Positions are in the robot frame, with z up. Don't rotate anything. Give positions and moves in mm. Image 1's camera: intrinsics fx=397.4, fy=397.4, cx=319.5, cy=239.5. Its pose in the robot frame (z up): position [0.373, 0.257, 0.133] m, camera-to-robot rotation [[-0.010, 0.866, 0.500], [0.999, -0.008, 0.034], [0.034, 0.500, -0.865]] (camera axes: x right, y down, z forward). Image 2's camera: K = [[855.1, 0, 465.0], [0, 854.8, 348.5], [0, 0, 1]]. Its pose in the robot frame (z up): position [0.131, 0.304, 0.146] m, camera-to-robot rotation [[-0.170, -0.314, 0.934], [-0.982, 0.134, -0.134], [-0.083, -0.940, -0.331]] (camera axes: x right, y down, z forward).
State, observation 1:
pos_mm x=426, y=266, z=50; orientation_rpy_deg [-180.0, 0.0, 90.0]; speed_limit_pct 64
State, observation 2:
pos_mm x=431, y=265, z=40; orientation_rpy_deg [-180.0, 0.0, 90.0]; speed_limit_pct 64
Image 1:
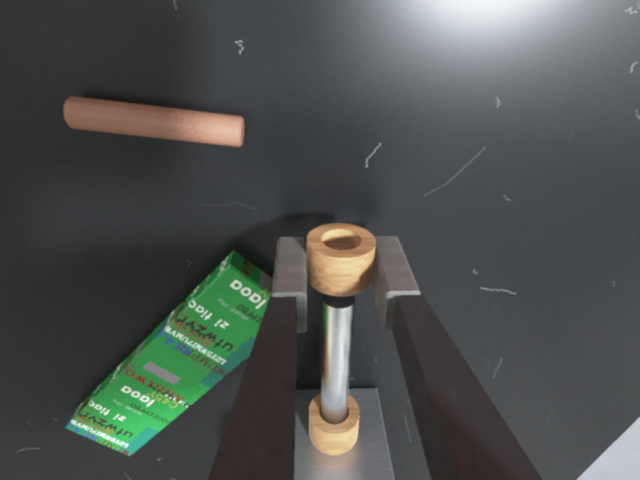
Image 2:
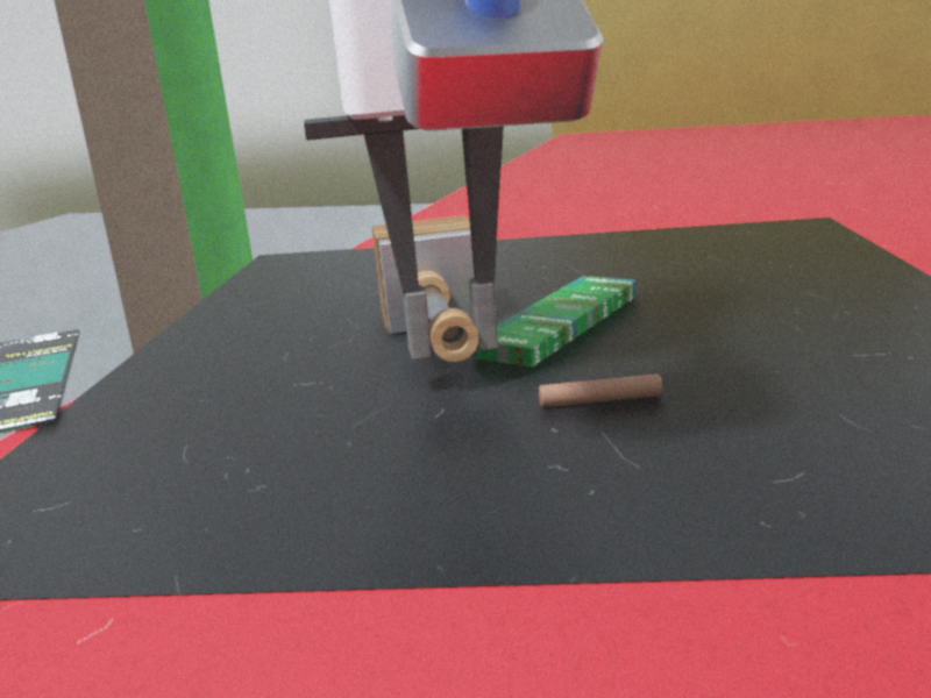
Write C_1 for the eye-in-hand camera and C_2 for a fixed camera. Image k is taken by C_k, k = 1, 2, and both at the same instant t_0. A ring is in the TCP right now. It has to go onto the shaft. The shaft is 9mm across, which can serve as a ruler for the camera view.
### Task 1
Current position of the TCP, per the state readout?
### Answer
x=431, y=265, z=40

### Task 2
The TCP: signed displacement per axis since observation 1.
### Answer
x=5, y=-1, z=-10

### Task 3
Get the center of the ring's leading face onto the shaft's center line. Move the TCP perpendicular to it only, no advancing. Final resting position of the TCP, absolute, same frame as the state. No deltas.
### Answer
x=431, y=265, z=38
